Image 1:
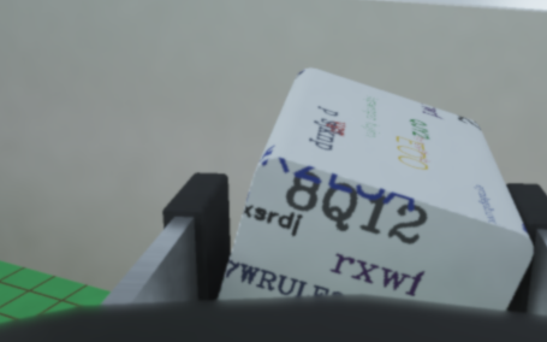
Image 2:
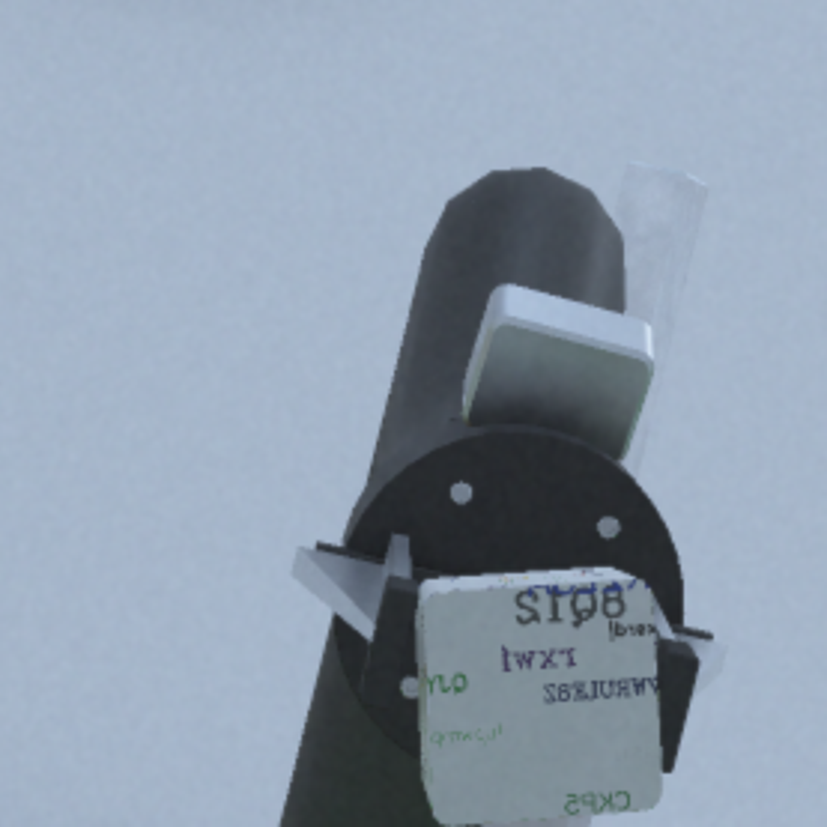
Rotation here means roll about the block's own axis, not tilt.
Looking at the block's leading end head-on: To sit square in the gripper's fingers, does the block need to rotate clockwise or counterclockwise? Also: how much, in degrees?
clockwise, 17 degrees
